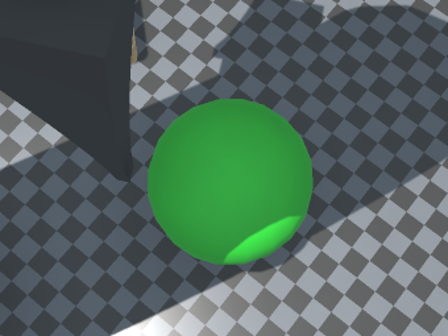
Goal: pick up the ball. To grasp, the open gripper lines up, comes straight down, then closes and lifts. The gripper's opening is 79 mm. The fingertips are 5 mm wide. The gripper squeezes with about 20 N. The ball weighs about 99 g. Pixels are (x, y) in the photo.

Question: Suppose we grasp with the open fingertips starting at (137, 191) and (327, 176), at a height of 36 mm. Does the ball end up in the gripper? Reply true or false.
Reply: true
